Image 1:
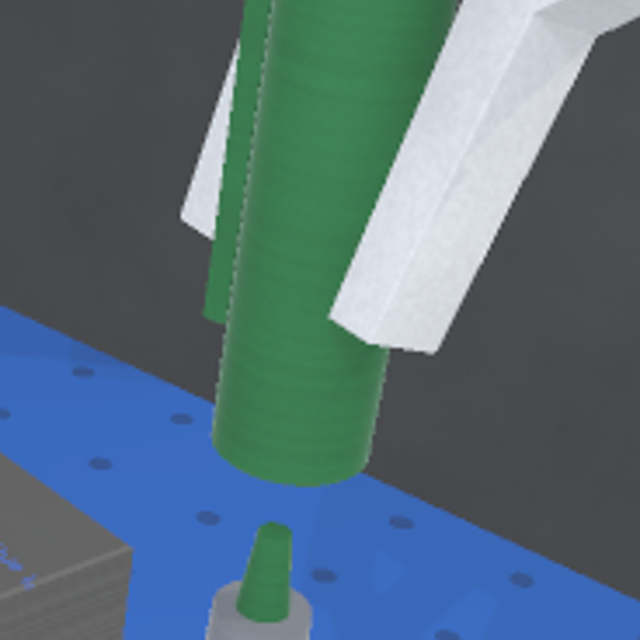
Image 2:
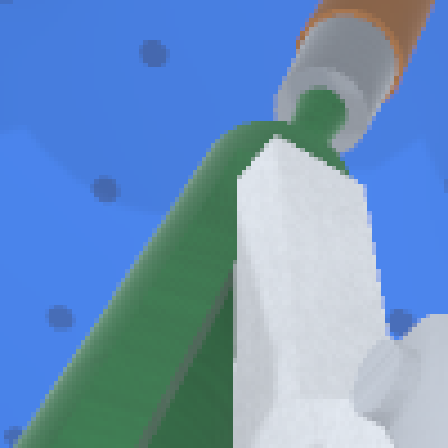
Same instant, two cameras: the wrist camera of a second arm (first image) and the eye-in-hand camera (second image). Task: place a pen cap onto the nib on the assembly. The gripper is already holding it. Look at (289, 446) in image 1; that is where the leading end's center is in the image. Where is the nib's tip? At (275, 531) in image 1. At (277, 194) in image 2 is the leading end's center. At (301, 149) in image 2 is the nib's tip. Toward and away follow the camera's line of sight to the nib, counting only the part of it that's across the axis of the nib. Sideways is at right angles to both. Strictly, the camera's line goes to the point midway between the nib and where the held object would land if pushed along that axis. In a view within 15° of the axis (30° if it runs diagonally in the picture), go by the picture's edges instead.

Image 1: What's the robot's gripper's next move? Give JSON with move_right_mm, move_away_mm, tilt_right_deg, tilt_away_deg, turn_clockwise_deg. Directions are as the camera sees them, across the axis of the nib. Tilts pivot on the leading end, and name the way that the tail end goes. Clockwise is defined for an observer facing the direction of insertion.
{"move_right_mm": 0.0, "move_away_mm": 0.0, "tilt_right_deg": 0, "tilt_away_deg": 0, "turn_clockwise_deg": 0}
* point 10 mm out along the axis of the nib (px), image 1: (289, 447)
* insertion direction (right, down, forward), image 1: [-0.09, 0.82, 0.57]
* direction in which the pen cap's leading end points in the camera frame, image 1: [-0.09, 0.82, 0.57]
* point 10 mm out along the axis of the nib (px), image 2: (277, 193)
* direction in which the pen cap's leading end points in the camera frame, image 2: [0.21, -0.24, 0.95]
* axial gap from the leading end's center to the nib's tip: 10 mm
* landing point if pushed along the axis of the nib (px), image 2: (301, 149)
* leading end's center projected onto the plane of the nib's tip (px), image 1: (275, 531)
